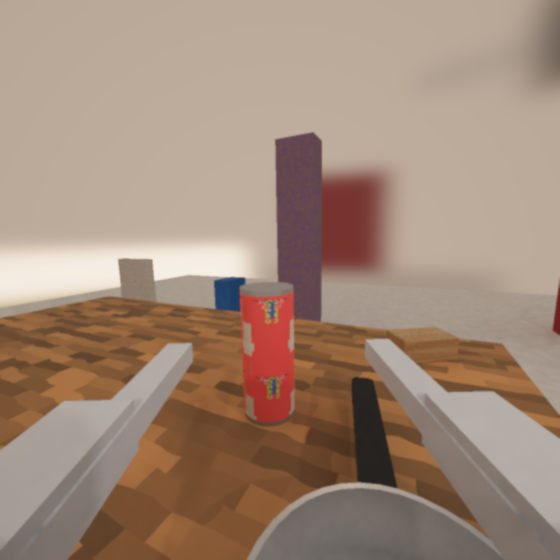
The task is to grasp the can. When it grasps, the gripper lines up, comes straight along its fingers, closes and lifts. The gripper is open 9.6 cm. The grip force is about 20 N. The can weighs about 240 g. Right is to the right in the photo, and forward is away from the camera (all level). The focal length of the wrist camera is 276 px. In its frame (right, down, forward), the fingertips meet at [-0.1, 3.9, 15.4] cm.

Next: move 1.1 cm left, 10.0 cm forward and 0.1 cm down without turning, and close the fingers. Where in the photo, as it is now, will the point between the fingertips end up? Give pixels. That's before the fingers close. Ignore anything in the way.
[267, 306]

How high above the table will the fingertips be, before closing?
11.9 cm

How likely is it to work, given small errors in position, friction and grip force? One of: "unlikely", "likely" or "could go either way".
unlikely

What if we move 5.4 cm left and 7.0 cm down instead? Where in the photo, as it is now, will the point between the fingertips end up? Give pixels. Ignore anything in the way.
[191, 463]

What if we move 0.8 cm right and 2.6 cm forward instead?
[291, 333]

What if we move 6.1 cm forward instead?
[279, 318]

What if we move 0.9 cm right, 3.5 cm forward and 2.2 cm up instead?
[292, 297]
